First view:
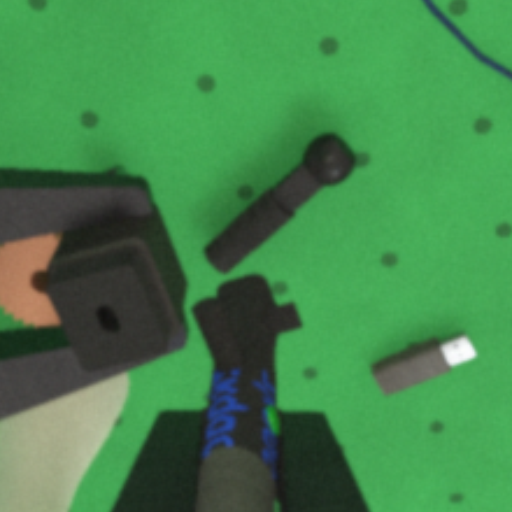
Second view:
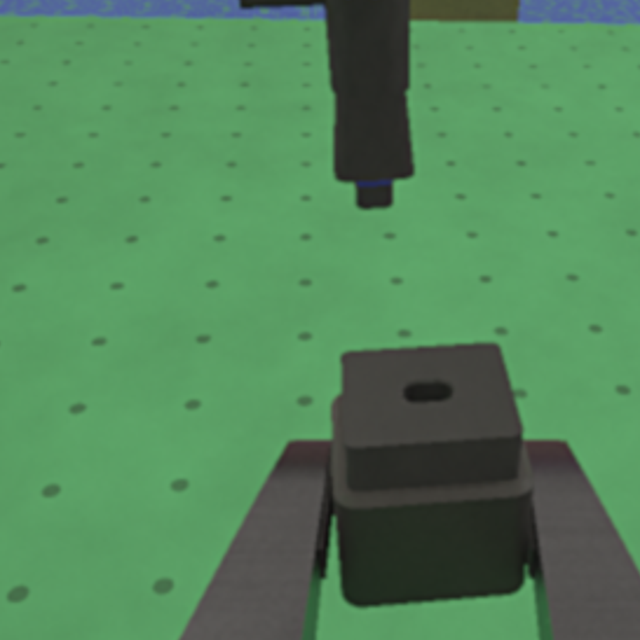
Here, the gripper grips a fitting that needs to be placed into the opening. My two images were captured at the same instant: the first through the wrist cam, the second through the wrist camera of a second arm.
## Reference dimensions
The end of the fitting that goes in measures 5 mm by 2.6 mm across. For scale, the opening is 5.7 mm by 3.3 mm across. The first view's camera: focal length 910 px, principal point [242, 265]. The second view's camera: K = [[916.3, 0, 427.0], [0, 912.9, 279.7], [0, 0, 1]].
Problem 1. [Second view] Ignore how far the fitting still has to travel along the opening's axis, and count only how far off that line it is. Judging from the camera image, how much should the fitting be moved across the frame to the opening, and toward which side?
5.7 mm toward the right
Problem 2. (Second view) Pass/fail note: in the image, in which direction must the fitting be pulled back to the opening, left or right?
Right
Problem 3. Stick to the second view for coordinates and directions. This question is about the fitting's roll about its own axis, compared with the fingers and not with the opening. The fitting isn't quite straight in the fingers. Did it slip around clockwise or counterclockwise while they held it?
It slipped around counterclockwise, 20 degrees.
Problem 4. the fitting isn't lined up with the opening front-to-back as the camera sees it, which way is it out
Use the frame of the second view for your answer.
back, away from the camera
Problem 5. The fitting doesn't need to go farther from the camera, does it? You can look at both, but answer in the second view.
No, it doesn't.
